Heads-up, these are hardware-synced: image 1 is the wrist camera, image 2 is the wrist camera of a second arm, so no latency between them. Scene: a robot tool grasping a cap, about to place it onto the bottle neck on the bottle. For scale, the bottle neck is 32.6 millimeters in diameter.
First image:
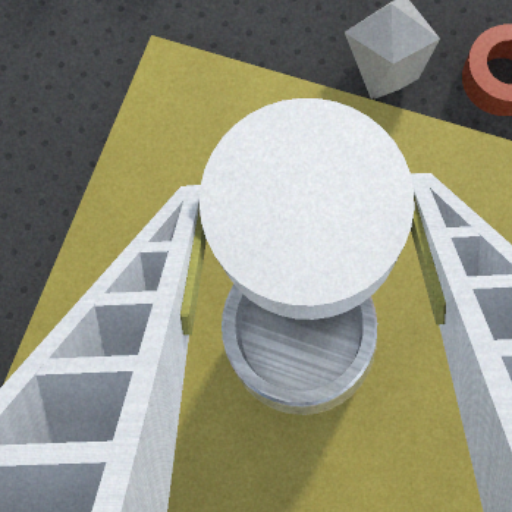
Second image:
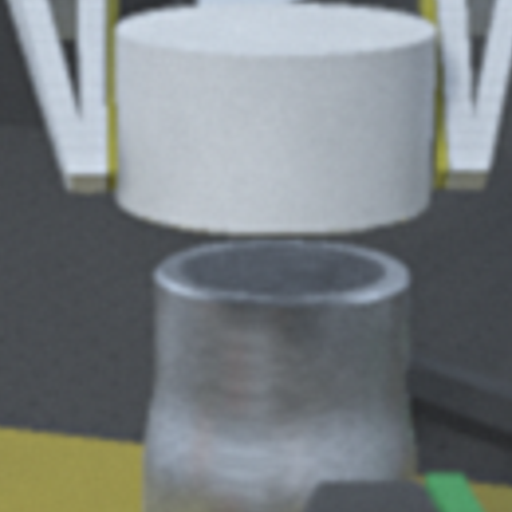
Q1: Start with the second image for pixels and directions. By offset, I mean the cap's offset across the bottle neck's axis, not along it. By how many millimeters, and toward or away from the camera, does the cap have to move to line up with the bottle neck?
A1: 18.2 mm away from the camera.

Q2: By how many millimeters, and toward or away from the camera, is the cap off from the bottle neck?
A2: 18.2 mm toward the camera.

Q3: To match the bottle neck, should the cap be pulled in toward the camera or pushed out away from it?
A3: Pushed out

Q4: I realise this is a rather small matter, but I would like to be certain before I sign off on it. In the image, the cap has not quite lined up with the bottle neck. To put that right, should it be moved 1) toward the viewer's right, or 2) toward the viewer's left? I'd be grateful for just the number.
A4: 1

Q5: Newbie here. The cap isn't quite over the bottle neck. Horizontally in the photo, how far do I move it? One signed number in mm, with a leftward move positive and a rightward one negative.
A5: -1.4 mm
